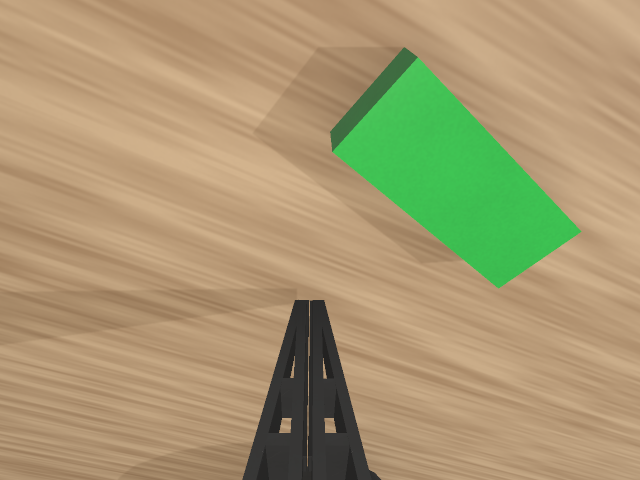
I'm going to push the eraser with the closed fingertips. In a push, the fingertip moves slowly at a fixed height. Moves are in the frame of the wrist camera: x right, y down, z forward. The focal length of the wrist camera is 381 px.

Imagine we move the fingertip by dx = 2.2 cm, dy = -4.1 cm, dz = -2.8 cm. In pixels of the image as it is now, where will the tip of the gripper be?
(408, 136)

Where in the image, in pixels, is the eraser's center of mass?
(456, 182)

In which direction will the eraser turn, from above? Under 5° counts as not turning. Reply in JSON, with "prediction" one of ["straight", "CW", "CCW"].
{"prediction": "CW"}

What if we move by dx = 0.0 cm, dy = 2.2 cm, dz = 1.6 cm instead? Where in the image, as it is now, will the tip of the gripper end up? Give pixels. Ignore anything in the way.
(310, 367)
